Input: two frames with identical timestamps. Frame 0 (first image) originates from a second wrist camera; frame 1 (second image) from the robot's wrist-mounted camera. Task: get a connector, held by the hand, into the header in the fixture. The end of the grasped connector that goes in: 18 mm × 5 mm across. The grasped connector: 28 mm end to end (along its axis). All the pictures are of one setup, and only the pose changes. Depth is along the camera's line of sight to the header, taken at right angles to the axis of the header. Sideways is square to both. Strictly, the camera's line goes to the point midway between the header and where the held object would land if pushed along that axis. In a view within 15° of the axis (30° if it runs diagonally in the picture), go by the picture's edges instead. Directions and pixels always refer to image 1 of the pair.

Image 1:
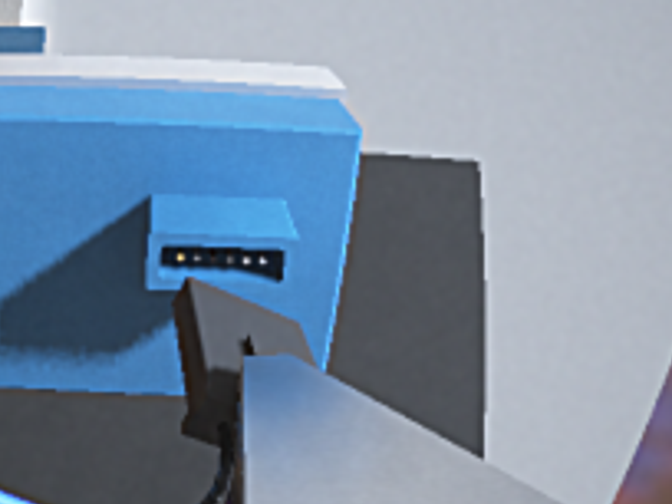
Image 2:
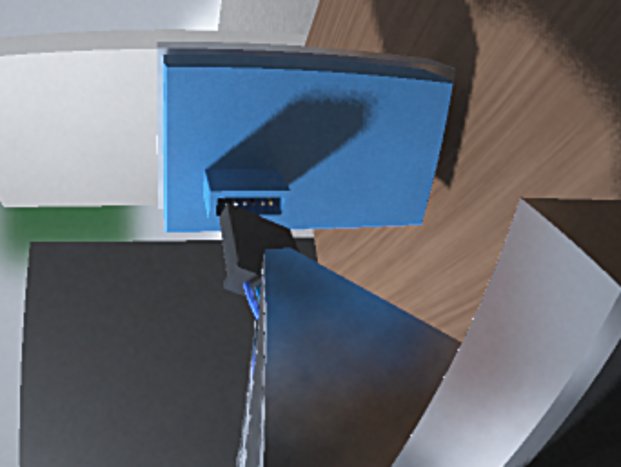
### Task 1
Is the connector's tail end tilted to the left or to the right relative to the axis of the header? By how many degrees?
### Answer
3.1° right
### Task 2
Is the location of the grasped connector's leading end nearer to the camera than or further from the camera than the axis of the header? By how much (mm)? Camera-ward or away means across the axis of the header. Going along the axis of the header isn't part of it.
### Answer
2 mm further
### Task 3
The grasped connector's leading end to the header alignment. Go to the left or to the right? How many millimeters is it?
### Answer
1 mm left
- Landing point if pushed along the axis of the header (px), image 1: [229, 273]

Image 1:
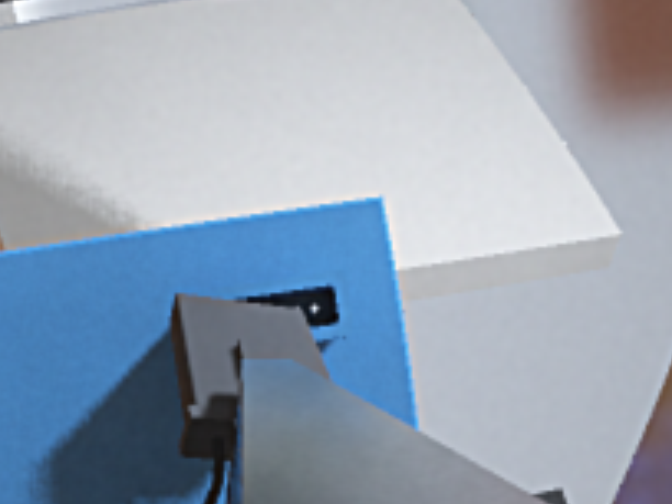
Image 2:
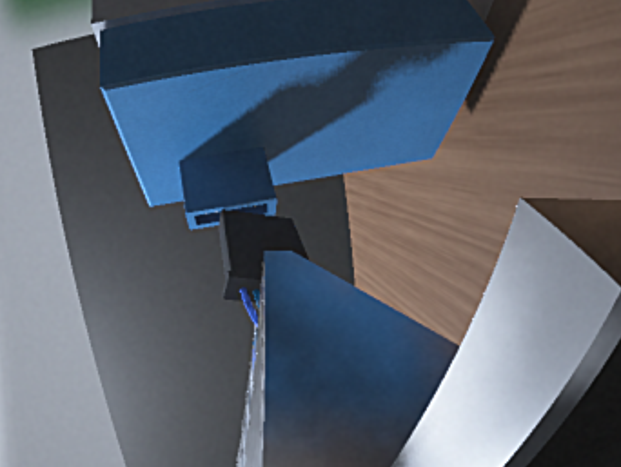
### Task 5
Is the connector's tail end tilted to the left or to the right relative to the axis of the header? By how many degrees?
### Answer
5.7° right
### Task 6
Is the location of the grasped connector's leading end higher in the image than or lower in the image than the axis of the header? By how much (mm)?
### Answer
0 mm
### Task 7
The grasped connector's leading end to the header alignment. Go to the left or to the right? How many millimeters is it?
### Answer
5 mm right
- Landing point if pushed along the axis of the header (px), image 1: [235, 317]

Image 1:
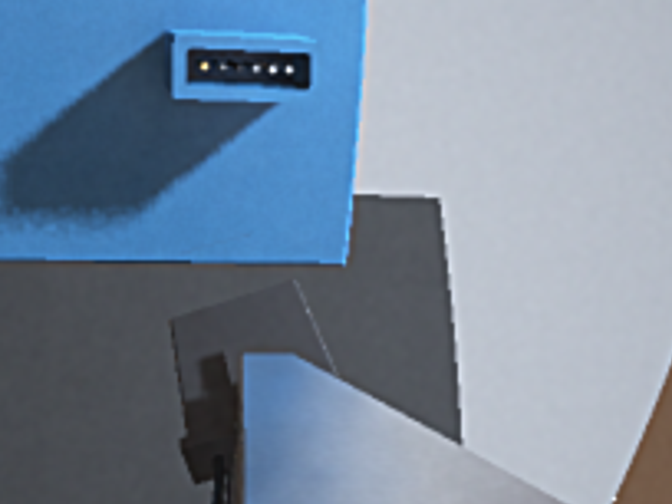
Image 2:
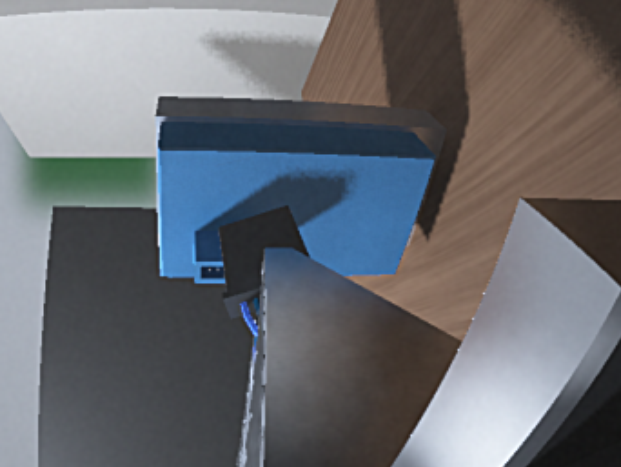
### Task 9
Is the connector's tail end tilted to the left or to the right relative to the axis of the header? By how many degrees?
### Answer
0.3° left
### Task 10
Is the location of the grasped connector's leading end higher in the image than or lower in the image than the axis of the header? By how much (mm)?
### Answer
31 mm lower
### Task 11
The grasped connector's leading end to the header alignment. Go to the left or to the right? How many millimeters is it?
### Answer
3 mm right
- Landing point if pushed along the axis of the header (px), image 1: [219, 272]

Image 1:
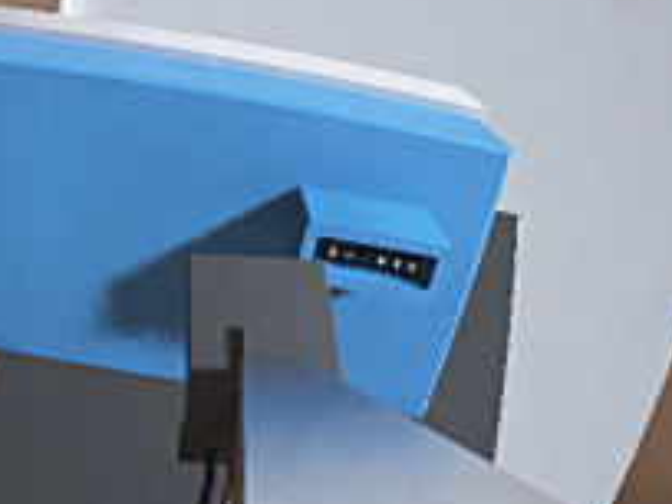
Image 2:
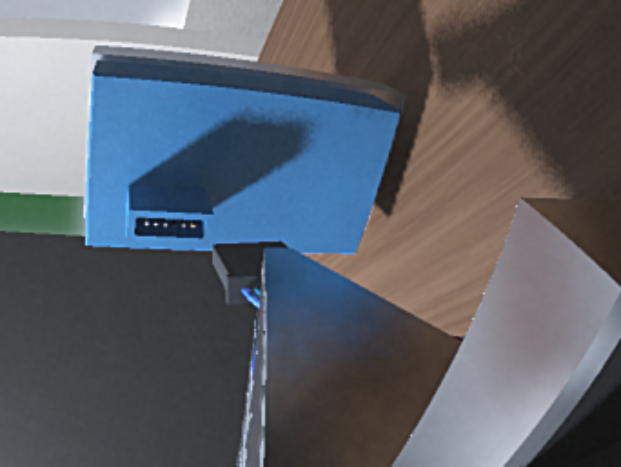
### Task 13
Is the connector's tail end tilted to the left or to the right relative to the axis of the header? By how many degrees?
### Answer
4.6° left
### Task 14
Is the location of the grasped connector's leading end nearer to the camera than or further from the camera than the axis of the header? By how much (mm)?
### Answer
9 mm nearer
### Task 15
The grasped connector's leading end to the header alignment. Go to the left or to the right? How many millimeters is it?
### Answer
16 mm right
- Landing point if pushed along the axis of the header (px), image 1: [251, 240]

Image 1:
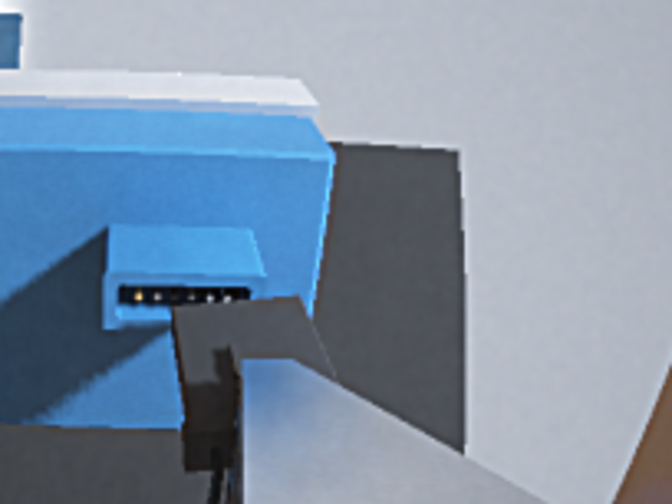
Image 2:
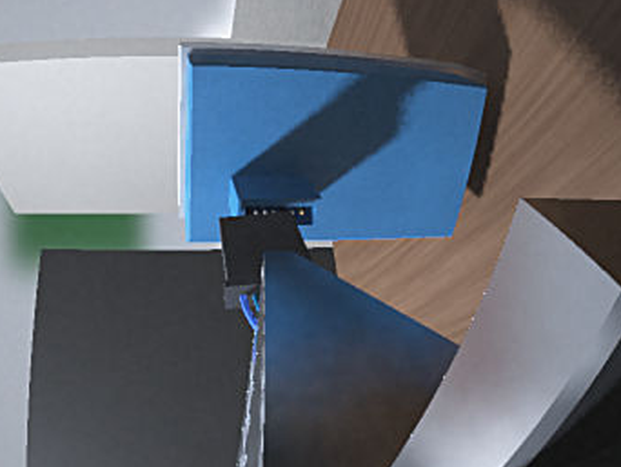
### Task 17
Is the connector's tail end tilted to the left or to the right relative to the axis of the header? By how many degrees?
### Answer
2.1° right
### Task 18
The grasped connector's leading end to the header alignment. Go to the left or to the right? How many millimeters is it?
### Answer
7 mm left
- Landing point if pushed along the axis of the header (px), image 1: [233, 303]
